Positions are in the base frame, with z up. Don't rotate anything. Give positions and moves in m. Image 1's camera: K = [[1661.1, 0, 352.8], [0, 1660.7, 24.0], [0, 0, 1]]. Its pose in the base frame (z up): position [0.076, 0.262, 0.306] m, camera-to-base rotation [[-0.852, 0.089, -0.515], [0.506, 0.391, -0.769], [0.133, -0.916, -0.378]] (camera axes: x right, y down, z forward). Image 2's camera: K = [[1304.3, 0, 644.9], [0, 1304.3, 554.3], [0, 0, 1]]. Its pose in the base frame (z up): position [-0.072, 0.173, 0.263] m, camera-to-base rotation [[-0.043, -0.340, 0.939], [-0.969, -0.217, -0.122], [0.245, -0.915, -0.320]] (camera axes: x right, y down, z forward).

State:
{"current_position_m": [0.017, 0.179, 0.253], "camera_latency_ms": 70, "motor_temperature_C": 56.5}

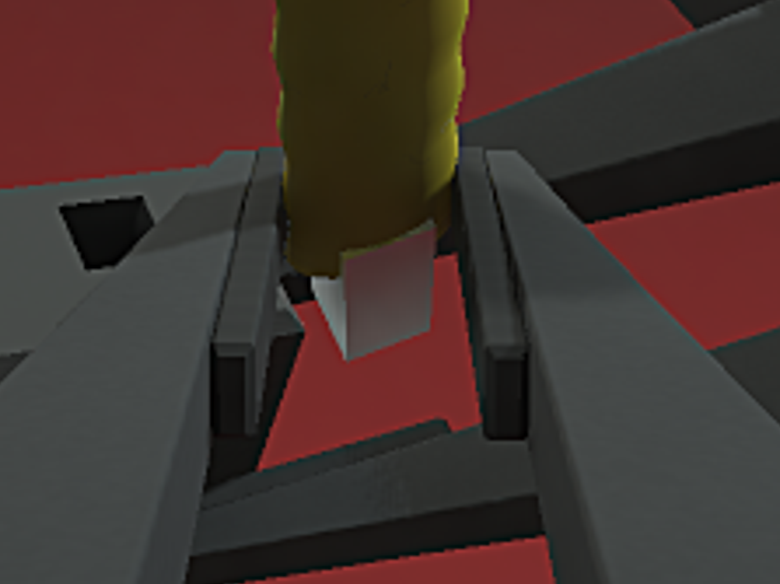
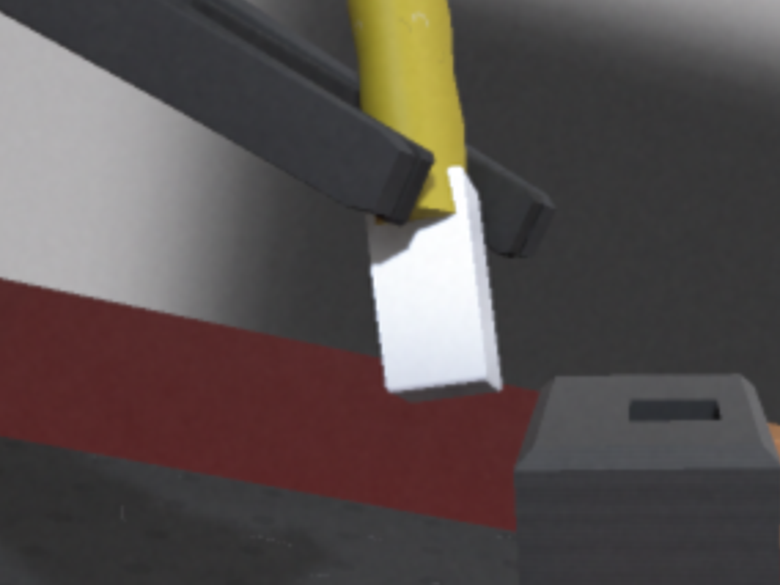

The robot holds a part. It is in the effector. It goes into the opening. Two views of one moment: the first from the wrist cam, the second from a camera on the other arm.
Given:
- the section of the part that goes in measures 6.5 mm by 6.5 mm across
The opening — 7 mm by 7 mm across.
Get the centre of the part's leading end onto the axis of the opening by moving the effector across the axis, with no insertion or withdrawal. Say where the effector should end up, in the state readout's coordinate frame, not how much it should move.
[0.030, 0.164, 0.257]
